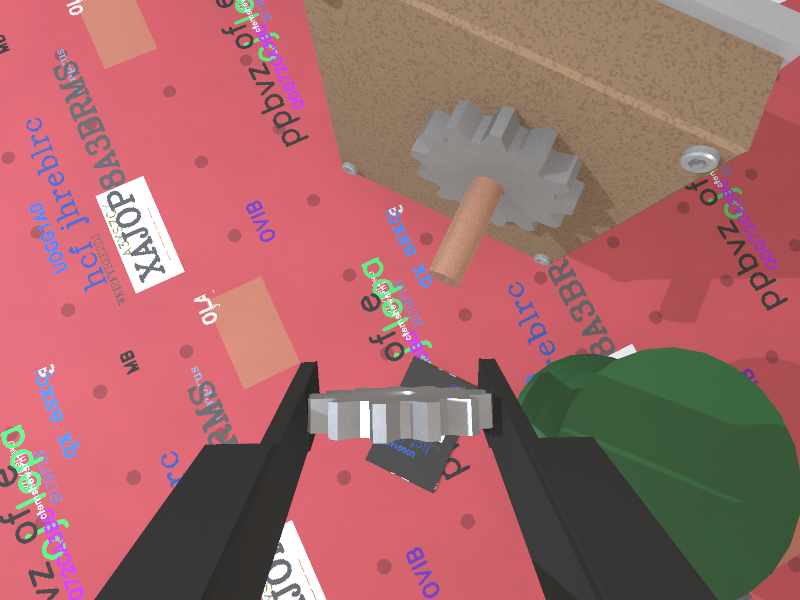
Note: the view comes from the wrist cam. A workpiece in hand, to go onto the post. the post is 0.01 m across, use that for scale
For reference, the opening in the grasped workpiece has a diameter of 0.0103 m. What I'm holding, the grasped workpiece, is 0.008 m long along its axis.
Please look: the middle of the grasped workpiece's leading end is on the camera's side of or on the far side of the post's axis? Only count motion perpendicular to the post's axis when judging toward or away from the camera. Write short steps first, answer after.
Leading end at (399, 393), post at (443, 279)
Gap along the axis ≈ 34.4 mm
Pushed straight on, it lands at (450, 284)
Its miss has a component of 1.5 px away from the camera
Scale that way ≈ 0.78 px/mm
Offset = 1.5 / 0.78 = 1.9 mm
Final answer: far side
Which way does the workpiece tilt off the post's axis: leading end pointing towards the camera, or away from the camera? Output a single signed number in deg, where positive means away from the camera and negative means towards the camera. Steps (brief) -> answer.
If it were straight, the workpiece would be seen about 93° from end-on
It's seen about 95° from end-on
Its tail end leans 95 - 93 = 2° away from the camera, so its leading end points towards the camera
Final answer: -2
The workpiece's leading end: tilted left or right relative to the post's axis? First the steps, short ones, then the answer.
Leading end at (399, 393)
10 mm back along its center line: (400, 429)
If it were straight, that would be at (383, 426)
The difference has a component of 16.4 px right
At about 3.64 px/mm, that's 16.4 / 3.64 = 4.5 mm
Its tail end leans asin(4.5 / 10) = 27° that way, so its leading end points left
Final answer: left
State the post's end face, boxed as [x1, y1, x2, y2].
[427, 270, 459, 287]
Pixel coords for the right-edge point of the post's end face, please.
(459, 286)
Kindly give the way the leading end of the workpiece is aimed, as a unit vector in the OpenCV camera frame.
[-0.02, -0.99, 0.13]
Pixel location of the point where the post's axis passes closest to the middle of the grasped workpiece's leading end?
(391, 389)
